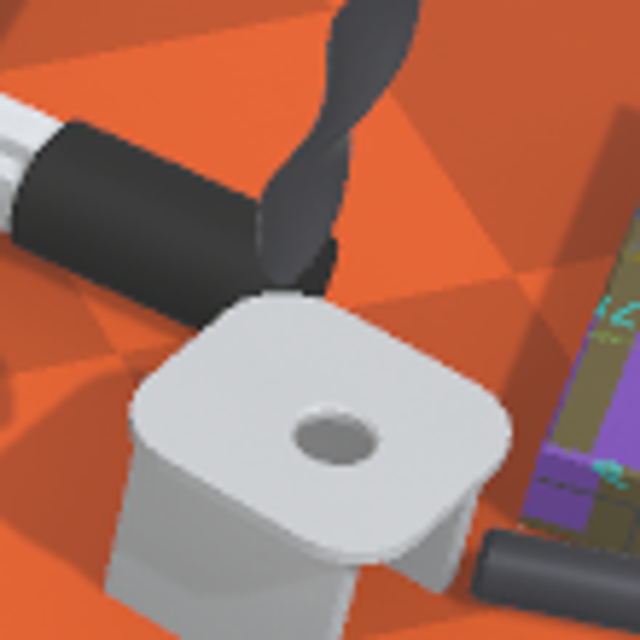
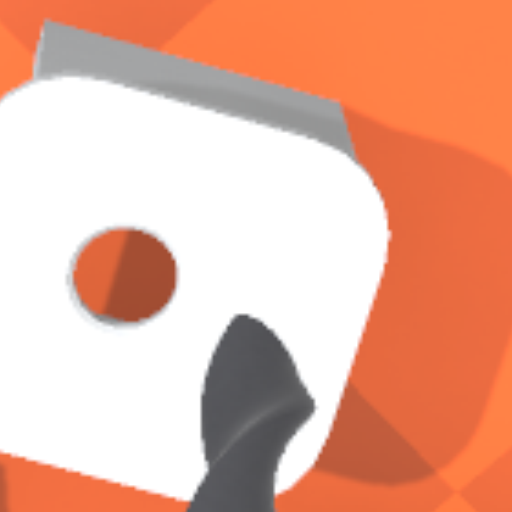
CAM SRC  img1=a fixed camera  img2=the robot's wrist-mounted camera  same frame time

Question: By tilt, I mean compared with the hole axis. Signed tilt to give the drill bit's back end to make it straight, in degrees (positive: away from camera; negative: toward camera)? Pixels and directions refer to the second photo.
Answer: -9°
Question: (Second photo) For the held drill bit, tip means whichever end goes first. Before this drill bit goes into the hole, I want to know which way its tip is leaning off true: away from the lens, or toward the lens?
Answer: Toward the lens
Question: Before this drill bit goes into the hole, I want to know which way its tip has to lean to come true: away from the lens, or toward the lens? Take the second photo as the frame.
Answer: Away from the lens
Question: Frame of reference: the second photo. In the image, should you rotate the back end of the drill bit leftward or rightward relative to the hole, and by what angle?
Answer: Rightward, 7°
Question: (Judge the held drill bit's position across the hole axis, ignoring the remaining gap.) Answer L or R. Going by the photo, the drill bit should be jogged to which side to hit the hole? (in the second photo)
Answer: L
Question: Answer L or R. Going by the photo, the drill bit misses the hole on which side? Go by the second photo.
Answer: R
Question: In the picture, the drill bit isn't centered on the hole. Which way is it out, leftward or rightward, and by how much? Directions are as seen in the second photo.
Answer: Rightward, 9 mm
